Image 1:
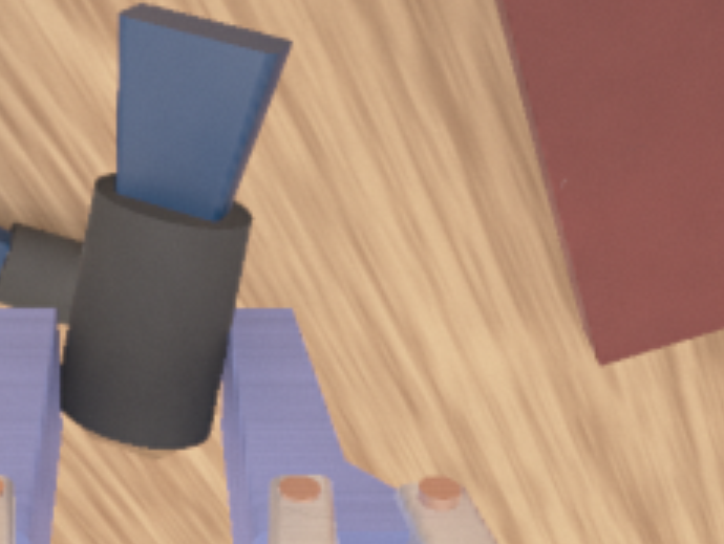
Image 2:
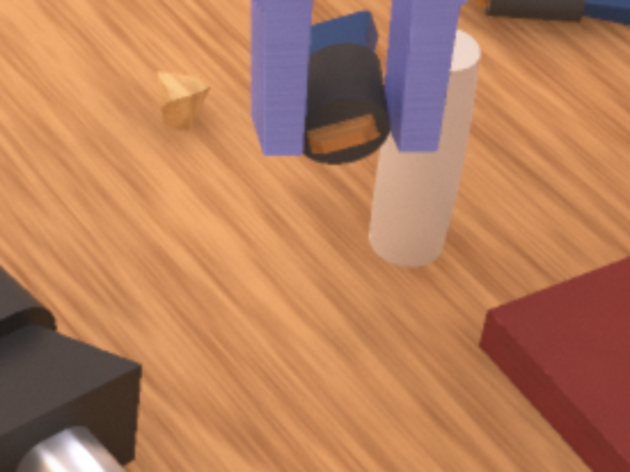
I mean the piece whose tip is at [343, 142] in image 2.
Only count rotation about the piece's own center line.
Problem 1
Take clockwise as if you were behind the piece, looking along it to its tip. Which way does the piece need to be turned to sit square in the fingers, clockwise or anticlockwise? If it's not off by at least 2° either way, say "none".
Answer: Anticlockwise
